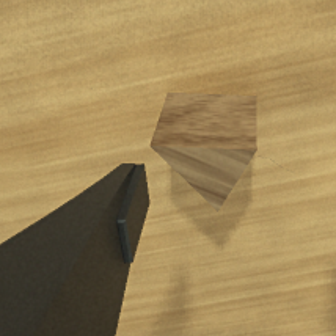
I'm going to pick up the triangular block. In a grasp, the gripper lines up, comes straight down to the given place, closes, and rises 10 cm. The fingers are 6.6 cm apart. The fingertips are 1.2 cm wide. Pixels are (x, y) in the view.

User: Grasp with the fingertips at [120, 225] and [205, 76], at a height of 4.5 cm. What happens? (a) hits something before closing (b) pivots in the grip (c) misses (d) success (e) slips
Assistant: c
